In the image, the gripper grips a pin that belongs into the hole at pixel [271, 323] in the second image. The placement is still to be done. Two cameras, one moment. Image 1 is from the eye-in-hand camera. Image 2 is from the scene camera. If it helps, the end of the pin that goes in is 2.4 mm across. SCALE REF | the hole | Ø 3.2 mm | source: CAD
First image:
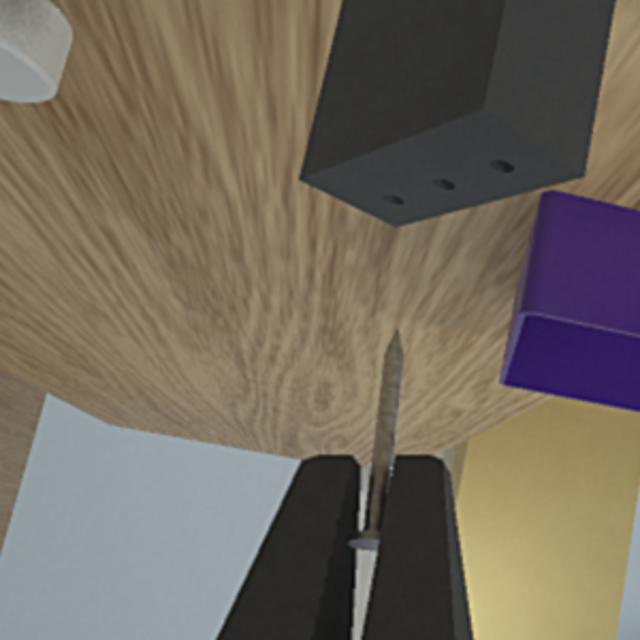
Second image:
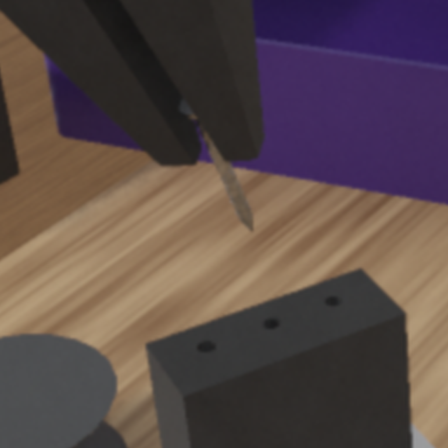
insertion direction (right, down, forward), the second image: [0.02, 0.87, 0.50]
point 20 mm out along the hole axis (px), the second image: (261, 226)
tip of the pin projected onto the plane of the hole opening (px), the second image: (264, 342)
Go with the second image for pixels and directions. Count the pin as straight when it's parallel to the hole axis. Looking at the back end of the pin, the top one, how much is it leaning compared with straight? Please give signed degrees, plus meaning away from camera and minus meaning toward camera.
-10°
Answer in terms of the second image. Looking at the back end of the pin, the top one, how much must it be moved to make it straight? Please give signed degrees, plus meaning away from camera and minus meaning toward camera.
+10°
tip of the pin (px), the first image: (397, 329)
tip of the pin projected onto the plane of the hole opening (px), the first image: (432, 164)
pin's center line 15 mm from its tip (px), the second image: (223, 164)
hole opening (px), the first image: (444, 184)
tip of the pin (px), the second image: (252, 231)
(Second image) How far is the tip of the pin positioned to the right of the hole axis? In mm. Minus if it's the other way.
-1.5
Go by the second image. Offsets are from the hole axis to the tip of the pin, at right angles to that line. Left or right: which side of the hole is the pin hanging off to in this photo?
left
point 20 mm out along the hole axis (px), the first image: (415, 322)
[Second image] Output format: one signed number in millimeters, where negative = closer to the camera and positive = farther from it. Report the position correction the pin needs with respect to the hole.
5.4
